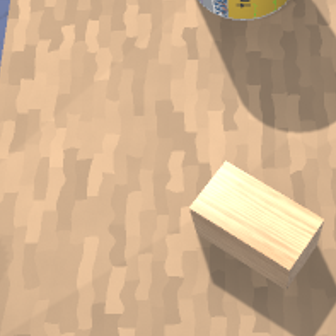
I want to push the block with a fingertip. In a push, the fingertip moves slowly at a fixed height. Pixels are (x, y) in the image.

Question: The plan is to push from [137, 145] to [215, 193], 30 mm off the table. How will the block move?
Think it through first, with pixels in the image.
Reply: In the image, it goes mostly right.
The center of mass is at [256, 226]. Projected to the push's height, it's at [256, 217].
The push's line passes through the center of mass.
Pushing right, through the center of mass, slides it with almost no turn.
Answer: It slides along with almost no turn.
